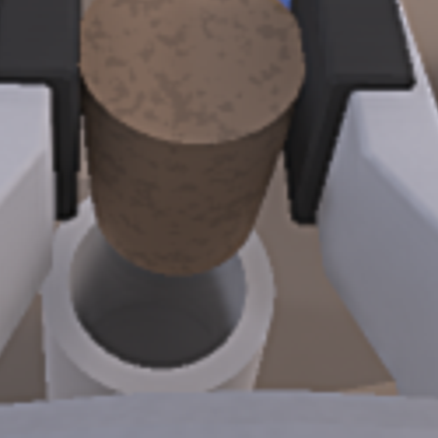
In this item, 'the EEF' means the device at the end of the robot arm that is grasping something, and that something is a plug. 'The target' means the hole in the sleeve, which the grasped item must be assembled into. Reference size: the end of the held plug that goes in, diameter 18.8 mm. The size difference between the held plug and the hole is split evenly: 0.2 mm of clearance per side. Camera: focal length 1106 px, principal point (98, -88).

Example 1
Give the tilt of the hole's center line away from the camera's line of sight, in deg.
26.9°
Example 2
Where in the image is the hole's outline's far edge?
(165, 202)
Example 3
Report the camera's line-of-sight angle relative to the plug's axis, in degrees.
30.9°
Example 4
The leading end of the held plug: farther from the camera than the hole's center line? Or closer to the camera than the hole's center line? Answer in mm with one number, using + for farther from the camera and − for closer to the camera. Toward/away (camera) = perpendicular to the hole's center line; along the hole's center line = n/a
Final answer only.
4
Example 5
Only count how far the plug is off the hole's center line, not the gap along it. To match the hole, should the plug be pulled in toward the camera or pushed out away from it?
Pulled in
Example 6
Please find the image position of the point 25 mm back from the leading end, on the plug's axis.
(190, 46)
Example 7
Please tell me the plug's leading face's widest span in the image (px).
166 px
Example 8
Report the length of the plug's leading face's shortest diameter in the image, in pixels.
145 px
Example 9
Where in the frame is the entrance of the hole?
(157, 280)
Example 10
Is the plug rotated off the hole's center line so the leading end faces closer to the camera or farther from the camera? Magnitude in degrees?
0.0°
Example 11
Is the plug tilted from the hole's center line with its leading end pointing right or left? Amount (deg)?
0.0°
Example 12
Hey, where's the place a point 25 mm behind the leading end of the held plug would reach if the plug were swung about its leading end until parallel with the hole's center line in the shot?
(190, 46)
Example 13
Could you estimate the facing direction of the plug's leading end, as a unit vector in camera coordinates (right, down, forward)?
[-0.01, 0.71, 0.71]
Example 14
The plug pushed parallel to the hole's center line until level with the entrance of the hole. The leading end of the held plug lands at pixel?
(168, 251)
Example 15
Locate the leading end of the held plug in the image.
(174, 197)
